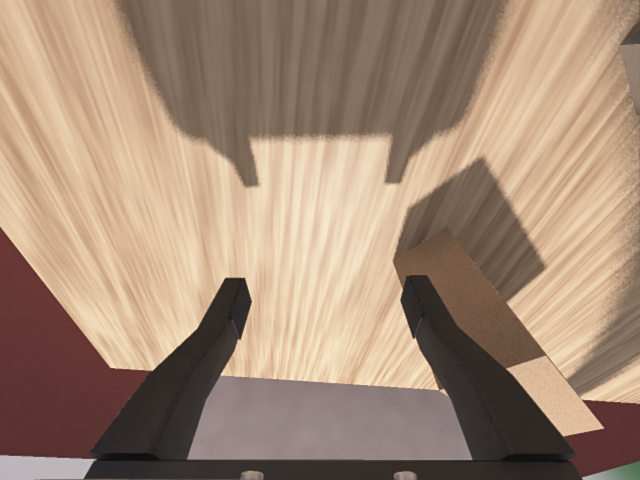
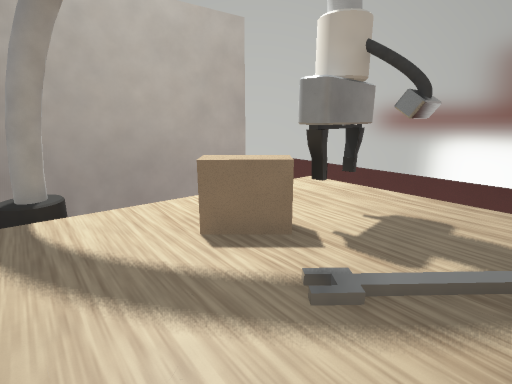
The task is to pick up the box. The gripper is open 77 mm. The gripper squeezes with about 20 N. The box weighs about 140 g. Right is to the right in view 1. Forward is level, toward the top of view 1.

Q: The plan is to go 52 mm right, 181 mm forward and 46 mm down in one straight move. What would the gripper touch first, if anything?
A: Nothing
